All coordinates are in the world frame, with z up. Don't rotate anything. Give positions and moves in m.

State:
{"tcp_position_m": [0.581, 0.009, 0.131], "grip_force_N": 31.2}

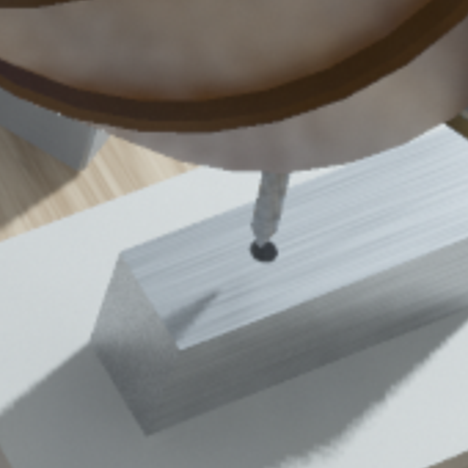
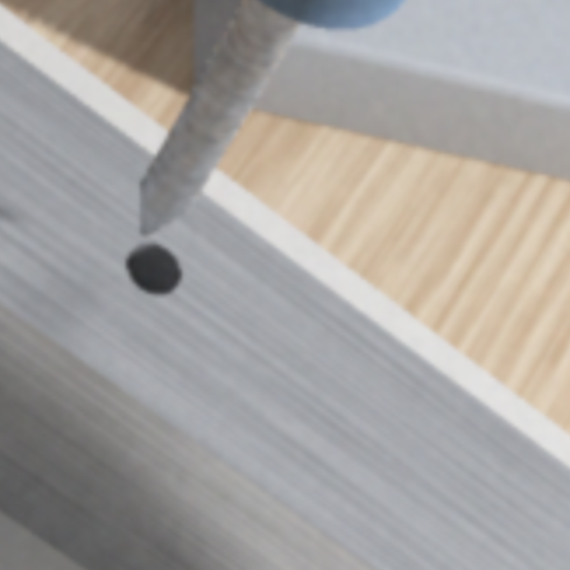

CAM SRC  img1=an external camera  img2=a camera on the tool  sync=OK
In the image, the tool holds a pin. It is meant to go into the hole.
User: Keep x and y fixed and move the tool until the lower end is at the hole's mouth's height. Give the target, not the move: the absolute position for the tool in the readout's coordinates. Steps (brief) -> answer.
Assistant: Now at [0.581, 0.009, 0.131]
Move by [0.000, 0.000, -0.005]
x: 0.581 + 0.000 = 0.581
y: 0.009 + 0.000 = 0.009
z: 0.131 - 0.005 = 0.126
=> [0.581, 0.009, 0.126]
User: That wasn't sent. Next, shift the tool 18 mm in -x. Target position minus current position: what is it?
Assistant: [-0.018, 0.000, 0.000]
